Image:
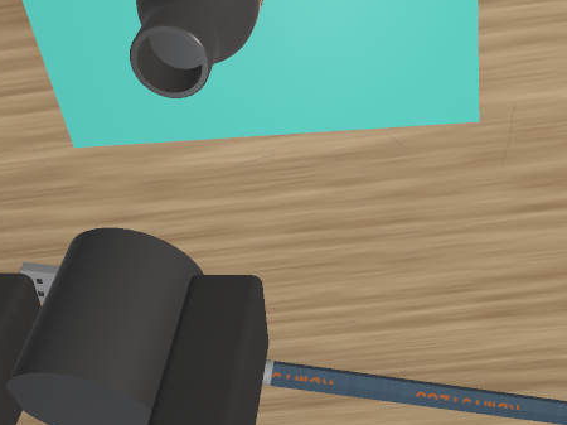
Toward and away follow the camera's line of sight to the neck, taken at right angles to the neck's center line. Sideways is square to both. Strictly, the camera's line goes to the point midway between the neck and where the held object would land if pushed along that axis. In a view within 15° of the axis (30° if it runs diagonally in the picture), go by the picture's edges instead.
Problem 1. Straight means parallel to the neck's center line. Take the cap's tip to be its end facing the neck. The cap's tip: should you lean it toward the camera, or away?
away
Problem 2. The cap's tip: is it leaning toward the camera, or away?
toward
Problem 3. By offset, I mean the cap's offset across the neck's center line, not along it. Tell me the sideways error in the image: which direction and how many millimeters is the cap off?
Right, 7.4 mm
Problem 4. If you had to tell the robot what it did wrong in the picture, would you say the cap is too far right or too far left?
I'd say it's too far right.
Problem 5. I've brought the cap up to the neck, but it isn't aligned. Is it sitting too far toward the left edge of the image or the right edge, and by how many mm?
The right edge, 7.4 mm
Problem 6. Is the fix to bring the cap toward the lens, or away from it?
Toward the lens, 7.8 mm.
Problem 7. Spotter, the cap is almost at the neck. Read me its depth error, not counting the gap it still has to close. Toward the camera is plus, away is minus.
-7.8 mm
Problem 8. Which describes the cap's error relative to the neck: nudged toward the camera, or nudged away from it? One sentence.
It's nudged away from the camera.
